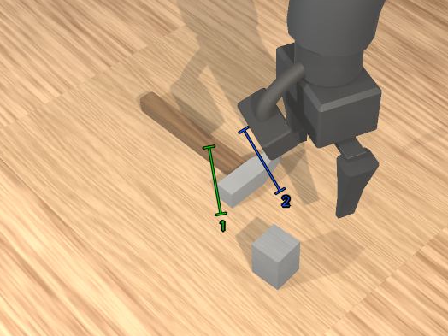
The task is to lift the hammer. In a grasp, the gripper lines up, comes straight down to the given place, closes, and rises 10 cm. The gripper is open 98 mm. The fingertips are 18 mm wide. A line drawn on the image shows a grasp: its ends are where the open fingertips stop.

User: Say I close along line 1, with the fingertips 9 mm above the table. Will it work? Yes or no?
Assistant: No
